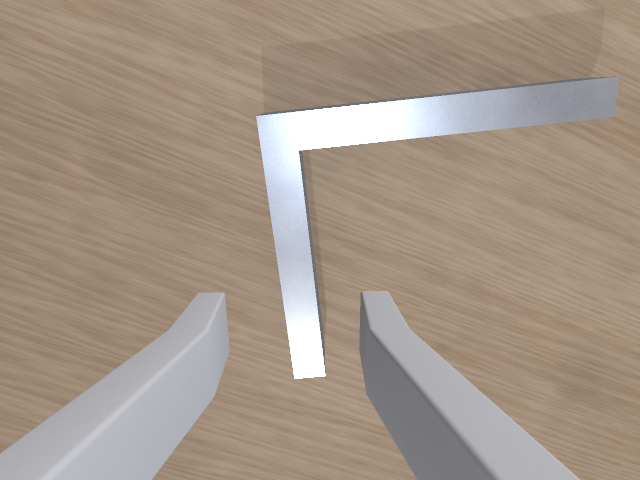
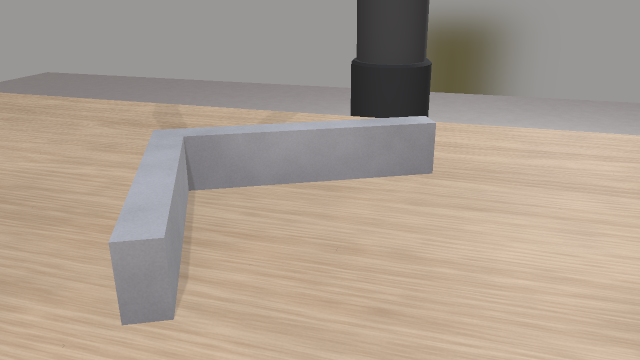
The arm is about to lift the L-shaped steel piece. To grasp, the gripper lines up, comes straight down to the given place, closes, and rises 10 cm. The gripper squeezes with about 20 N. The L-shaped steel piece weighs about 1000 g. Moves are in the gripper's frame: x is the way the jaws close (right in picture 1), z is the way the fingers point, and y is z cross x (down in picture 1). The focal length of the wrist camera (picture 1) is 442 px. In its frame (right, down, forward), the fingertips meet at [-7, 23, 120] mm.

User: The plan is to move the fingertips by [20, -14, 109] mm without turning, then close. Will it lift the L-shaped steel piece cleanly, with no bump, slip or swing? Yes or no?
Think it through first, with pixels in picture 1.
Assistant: Open fingertips: [308, 188] and [381, 187]
Their height above the table: 9 mm
Way in: a finger hits the L-shaped steel piece at [291, 178].
Answer: No
